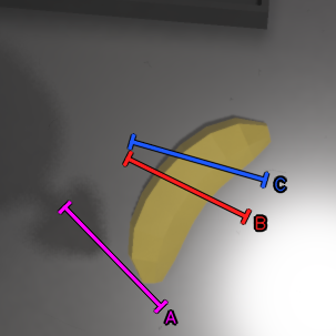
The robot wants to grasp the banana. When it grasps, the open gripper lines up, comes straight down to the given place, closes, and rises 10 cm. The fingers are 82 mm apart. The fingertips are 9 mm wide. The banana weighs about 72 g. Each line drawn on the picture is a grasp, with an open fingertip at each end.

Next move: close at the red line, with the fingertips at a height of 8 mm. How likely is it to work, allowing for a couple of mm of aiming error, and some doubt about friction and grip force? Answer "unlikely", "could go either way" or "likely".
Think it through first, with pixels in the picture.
Open fingertips: [127, 158] and [246, 216]
Way in: clear.
The fingers overlap it by 23 mm from their tips.
Width at the pads: 37 mm
Once gripped, the pads press on it about 10° from head-on.
Weight: about 72 g
Center of mass: [188, 189], 4 mm horizontally from the middle of where it's gripped
The pads can hold that.
Answer: likely
